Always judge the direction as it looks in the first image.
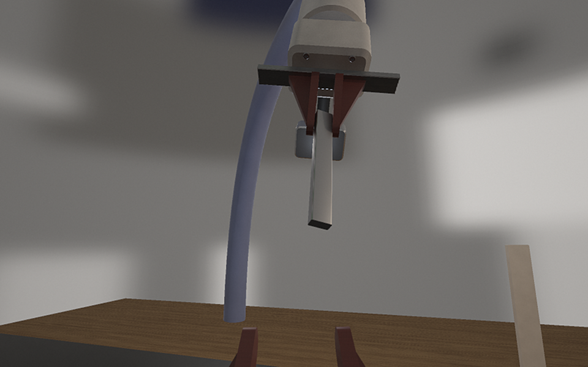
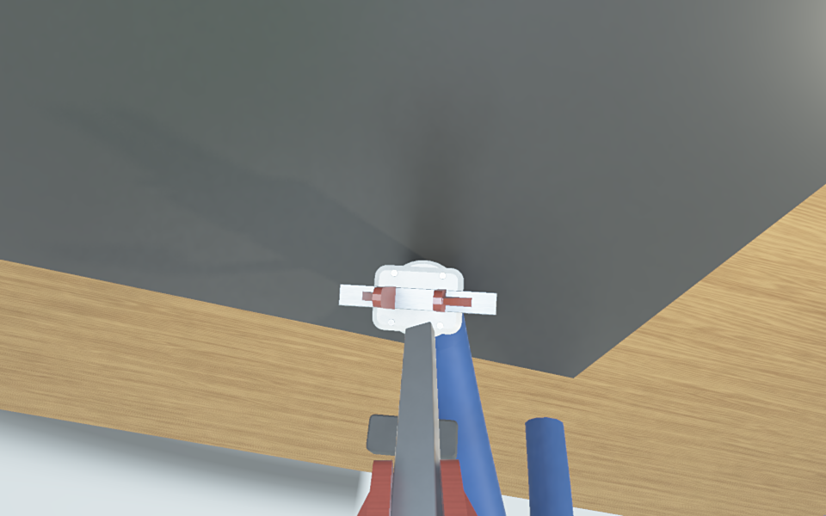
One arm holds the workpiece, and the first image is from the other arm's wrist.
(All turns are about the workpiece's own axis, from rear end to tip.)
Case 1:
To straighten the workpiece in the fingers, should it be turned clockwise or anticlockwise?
anticlockwise
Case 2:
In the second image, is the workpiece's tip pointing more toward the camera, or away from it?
away
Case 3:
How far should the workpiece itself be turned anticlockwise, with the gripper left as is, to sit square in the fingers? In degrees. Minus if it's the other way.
18
